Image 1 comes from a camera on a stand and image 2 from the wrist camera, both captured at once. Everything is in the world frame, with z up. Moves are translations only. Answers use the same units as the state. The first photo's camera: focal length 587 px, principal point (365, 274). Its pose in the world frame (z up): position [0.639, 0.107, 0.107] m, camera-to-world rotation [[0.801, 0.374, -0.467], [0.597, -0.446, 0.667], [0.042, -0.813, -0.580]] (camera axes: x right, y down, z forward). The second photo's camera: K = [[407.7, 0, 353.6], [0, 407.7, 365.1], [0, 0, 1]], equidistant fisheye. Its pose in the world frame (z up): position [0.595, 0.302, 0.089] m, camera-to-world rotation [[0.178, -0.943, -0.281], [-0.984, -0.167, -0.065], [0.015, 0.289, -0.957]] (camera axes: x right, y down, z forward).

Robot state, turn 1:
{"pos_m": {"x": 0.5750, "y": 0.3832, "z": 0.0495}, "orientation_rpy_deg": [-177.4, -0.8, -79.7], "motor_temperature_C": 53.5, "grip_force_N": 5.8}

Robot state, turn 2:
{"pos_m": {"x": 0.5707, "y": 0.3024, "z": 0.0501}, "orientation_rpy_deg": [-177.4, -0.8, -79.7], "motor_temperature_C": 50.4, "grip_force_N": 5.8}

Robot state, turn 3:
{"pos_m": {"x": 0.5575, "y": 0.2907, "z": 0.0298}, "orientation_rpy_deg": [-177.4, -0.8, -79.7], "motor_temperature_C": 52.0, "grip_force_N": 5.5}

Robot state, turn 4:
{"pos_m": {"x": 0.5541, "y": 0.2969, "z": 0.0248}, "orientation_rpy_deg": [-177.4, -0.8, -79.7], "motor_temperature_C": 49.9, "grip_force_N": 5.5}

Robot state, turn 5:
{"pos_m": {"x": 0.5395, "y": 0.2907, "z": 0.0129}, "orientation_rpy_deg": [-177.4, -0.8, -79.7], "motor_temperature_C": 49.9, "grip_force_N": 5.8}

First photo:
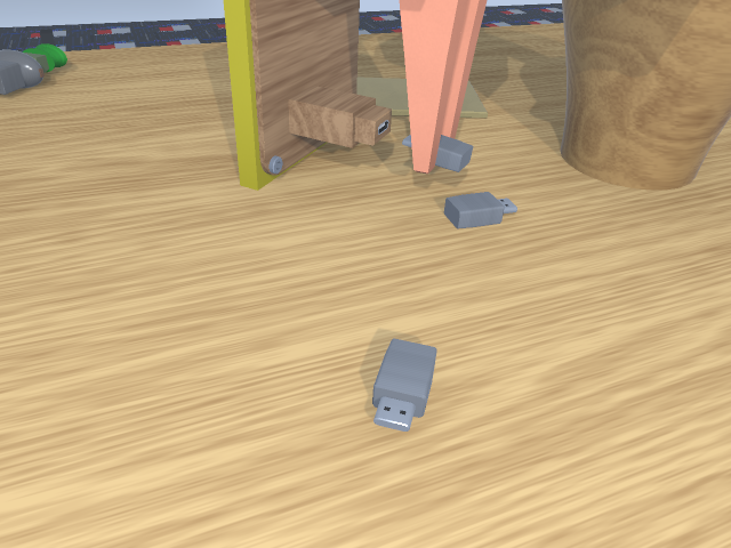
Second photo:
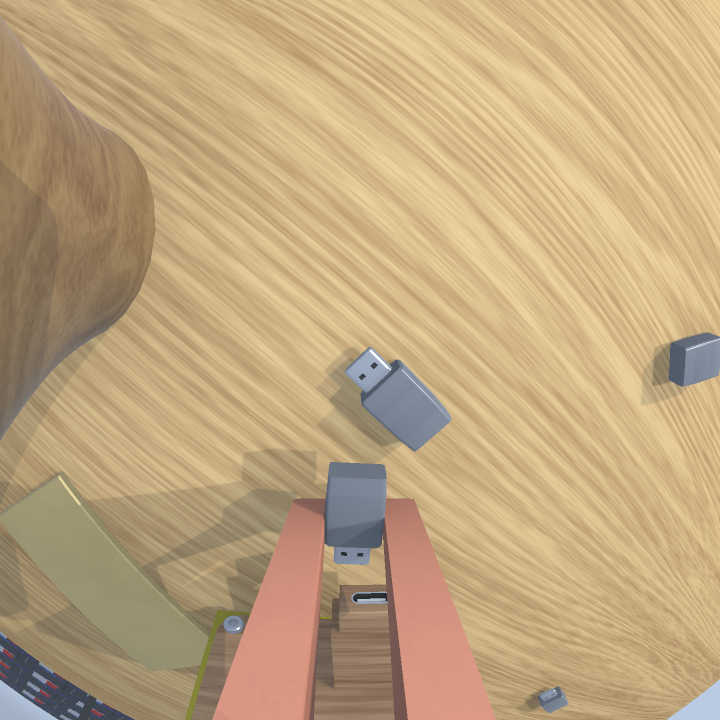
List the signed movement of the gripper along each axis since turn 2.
{"x": -0.0312, "y": -0.0117, "z": -0.0372}
